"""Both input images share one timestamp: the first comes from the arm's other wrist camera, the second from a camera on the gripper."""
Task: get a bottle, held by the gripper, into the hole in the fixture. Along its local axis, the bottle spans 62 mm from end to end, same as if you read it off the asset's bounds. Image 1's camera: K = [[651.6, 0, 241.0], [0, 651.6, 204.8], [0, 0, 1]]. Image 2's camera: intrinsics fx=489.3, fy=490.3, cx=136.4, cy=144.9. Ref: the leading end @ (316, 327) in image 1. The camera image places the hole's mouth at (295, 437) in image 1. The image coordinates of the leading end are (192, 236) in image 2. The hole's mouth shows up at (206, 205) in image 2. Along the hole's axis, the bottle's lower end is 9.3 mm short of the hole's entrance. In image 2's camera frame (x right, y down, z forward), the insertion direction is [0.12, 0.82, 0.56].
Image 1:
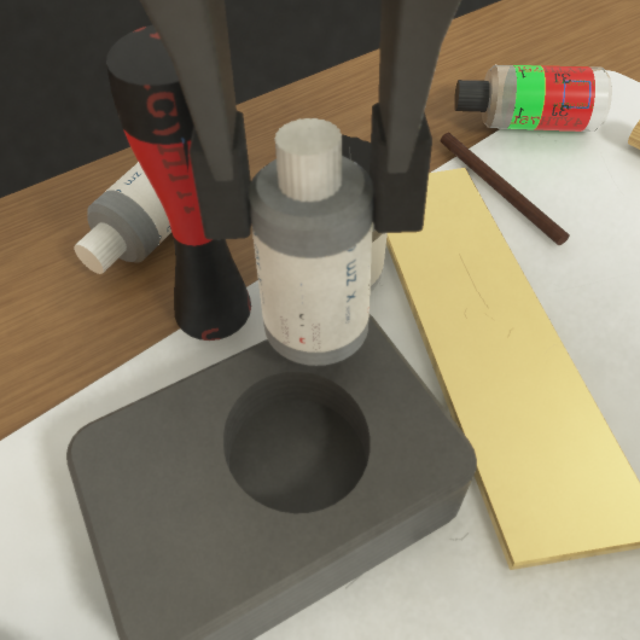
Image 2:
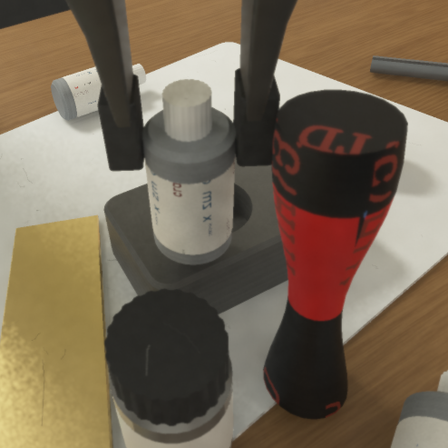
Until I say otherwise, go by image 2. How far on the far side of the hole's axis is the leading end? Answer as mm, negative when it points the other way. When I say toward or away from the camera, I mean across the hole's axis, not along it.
-26.3
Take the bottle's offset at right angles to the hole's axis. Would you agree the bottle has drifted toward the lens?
Yes
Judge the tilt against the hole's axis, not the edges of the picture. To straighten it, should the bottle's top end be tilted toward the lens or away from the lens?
Away from the lens, 6 degrees.
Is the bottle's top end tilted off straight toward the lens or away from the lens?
Toward the lens, 6 degrees.
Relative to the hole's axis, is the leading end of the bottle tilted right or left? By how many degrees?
Left, 1 deg
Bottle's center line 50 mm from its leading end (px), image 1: (309, 180)
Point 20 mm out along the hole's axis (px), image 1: (293, 398)
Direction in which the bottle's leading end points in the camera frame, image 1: [0.10, 0.76, 0.64]
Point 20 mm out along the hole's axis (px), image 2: (204, 166)
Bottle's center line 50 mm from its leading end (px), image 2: (188, 125)
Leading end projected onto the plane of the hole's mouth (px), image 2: (194, 254)
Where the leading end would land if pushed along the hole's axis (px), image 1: (316, 346)
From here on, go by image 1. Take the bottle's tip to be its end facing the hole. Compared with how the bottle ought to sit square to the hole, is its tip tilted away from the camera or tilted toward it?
Toward it
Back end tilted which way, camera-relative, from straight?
Away from the camera.
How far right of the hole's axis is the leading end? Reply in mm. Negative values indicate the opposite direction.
5.9
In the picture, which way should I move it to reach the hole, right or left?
left
